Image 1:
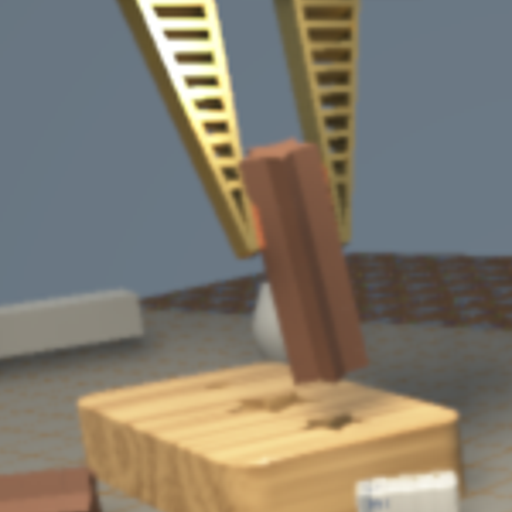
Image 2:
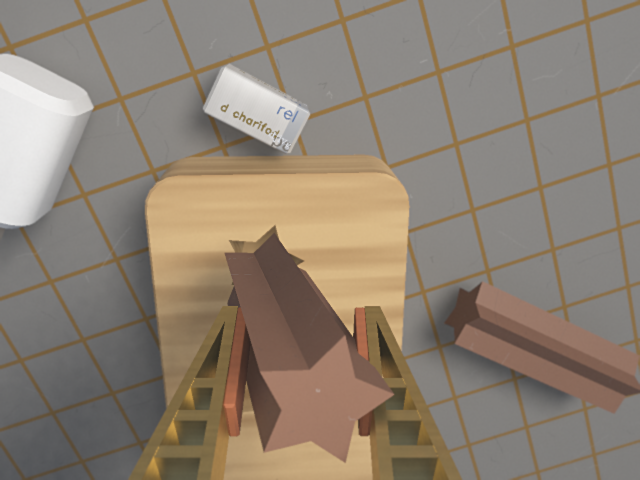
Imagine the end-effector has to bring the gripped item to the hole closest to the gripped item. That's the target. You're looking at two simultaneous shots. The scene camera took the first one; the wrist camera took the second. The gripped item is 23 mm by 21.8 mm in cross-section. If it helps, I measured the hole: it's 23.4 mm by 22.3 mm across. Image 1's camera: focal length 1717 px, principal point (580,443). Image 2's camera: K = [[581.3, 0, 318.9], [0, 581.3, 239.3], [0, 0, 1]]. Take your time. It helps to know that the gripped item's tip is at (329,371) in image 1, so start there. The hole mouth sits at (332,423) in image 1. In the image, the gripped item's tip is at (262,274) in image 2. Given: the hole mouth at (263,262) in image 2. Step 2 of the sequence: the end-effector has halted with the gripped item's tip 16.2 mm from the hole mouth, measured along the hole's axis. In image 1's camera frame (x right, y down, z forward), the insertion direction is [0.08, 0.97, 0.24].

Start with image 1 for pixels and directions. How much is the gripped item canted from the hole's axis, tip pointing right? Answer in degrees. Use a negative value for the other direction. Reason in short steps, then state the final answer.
Tip at (329,371)
50 mm back along its center line: (290,211)
If it were straight, that would be at (310,204)
The difference has a component of 20.4 px left
At about 3.5 px/mm, that's 20.4 / 3.5 = 5.8 mm
Its tail end leans asin(5.8 / 50) = 7° that way, so its tip points right
Final answer: 7
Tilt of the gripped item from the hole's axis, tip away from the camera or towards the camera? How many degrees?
Away, 9°
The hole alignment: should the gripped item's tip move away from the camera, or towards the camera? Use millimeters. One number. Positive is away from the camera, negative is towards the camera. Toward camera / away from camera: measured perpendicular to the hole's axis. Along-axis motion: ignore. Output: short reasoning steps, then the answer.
Image 1: tip at (329,371), hole at (332,423)
Image 2: tip at (262,274), hole at (263,262)
Let g be the gap along the axis, d the offset away from image 1's camera, and s the offset to the right in image 1
s ≈ 1.1 mm
In image 1 it looks 15.3 mm out along the axis: 0.98 g + 0.21 d = 15.3
In image 2 it looks 3.4 mm out along the axis: 0.38 g + 0.87 d - 0.31 s = 3.4
Solving: g = 16.2 mm, d = -2.8 mm
Final answer: 2.8
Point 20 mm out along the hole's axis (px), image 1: (324,358)
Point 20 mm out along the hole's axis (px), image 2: (261,290)
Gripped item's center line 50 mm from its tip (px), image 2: (299,354)
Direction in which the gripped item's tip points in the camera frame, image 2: [-0.23, -0.25, 0.94]
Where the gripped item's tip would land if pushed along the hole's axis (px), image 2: (263,252)
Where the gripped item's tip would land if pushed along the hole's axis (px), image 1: (336,424)
